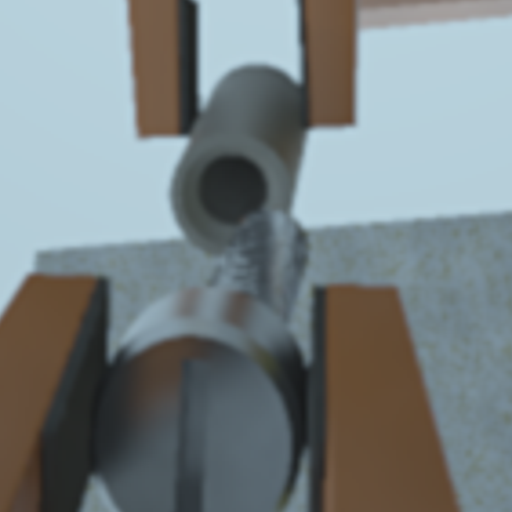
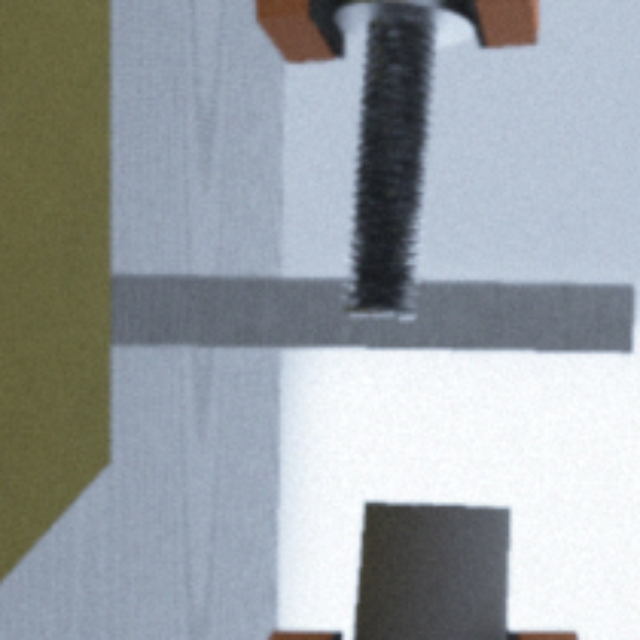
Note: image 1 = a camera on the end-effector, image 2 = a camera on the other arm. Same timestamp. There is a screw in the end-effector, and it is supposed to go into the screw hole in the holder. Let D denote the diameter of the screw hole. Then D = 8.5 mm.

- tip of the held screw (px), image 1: (271, 248)
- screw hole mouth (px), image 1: (231, 196)
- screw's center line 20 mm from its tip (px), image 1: (236, 333)
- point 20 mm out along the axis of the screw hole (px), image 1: (199, 288)
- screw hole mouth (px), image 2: (438, 503)
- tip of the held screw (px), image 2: (378, 315)
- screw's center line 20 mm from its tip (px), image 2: (394, 124)
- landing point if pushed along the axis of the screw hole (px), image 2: (363, 500)
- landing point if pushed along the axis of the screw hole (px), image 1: (289, 173)

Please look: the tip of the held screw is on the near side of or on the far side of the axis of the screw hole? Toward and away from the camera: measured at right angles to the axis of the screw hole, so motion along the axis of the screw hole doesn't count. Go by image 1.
near side

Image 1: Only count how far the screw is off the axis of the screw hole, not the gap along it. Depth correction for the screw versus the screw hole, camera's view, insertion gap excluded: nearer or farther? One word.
farther

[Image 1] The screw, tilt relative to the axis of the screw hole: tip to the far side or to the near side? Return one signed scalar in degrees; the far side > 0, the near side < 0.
+7

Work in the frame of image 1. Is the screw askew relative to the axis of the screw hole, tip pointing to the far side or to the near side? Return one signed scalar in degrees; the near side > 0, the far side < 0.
-7

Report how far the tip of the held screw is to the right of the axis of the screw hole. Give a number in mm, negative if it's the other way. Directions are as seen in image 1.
+5.7

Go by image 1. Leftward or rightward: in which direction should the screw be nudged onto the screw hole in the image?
Leftward

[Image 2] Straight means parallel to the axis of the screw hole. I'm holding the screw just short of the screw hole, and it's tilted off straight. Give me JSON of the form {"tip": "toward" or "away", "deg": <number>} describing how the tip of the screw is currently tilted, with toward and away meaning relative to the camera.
{"tip": "away", "deg": 8}
